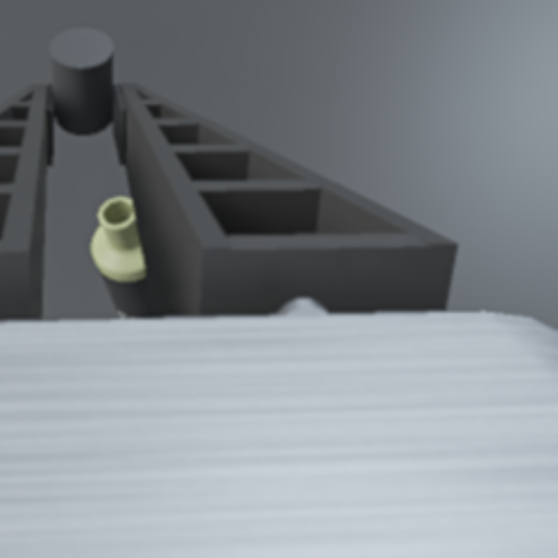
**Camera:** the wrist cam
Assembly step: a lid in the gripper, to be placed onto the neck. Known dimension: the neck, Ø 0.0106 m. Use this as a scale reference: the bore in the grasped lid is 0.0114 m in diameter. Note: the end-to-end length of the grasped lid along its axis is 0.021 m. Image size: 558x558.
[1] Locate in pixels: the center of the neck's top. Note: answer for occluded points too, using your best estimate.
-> (117, 212)
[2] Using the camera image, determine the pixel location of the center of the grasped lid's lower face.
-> (84, 116)
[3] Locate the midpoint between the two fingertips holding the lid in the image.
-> (83, 109)
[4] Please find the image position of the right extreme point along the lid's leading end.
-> (112, 111)
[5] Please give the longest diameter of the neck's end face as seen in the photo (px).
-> 38
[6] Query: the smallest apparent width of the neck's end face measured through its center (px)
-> 30
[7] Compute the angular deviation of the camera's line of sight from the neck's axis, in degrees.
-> 39
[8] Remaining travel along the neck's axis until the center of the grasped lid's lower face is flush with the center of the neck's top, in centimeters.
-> 3.69 cm
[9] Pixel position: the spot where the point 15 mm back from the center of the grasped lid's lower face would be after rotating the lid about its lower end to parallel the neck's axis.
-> (67, 70)
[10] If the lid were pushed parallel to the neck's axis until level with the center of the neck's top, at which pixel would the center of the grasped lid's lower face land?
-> (117, 209)
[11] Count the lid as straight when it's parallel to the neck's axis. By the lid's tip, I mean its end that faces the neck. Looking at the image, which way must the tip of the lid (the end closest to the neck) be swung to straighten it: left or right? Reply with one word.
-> right
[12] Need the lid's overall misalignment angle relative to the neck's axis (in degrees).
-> 13
